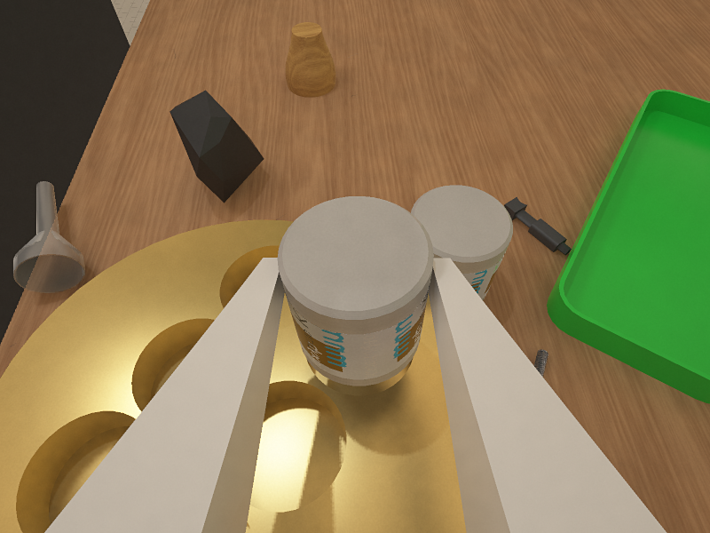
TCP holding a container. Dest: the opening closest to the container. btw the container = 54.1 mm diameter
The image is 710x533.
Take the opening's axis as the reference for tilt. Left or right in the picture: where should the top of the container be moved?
Right
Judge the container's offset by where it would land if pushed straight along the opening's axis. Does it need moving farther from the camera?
Yes.
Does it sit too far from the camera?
No.
